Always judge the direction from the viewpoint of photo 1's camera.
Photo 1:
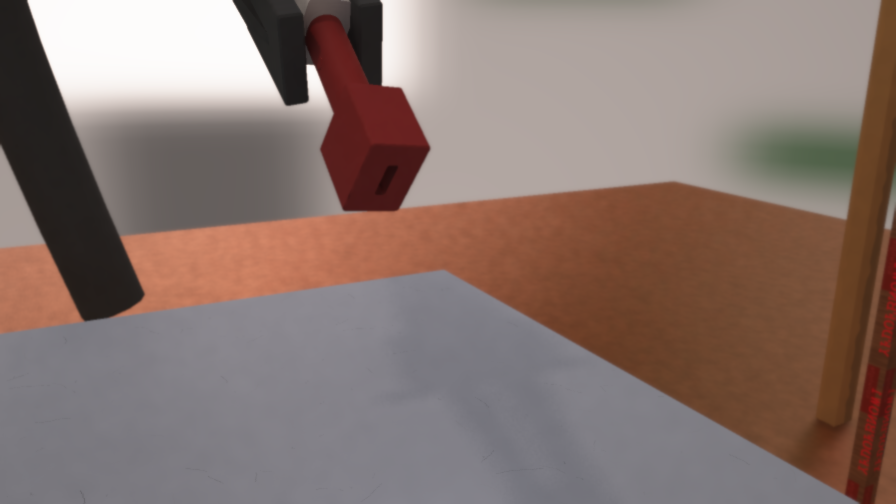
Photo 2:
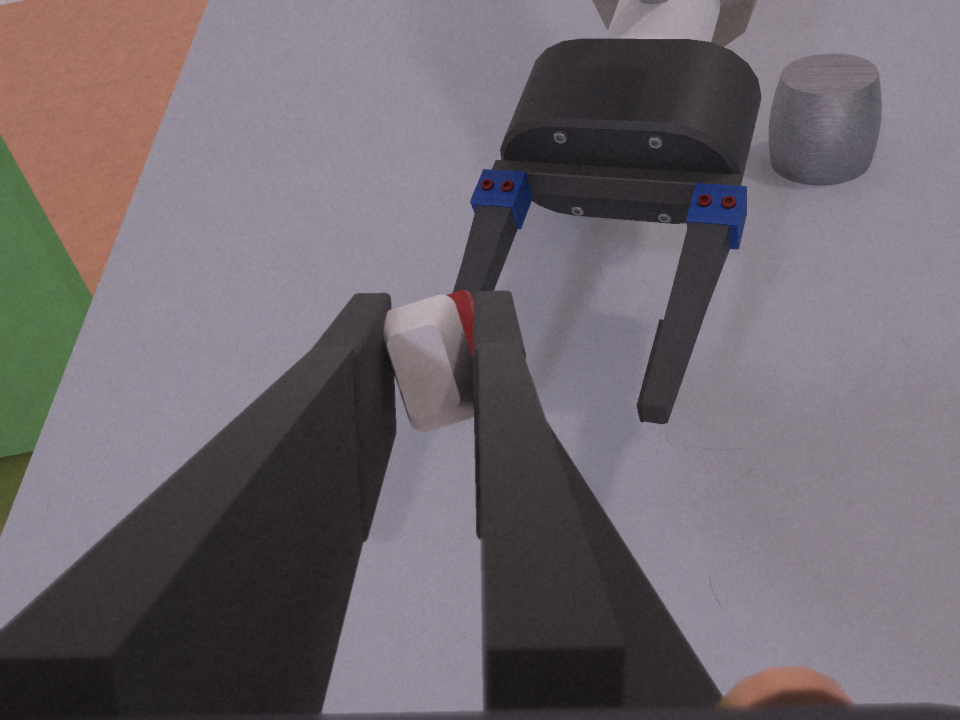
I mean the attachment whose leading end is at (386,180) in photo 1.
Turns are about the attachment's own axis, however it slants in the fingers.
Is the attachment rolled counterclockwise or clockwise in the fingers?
clockwise
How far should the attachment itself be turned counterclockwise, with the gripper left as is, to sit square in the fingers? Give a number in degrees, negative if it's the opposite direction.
+16
